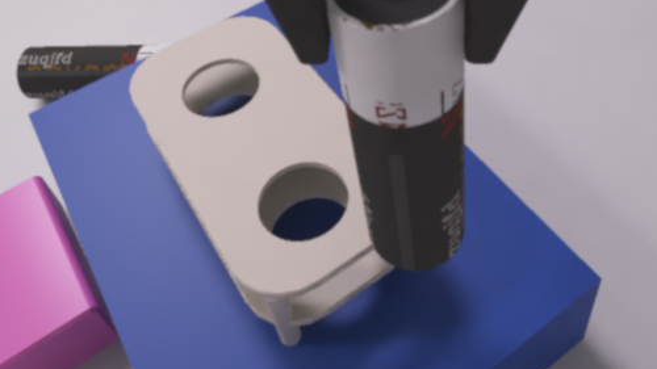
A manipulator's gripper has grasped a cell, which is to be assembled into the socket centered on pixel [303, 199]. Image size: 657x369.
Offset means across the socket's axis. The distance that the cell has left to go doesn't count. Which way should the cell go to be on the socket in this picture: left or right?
left

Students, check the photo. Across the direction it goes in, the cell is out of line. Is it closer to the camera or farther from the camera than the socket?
Closer
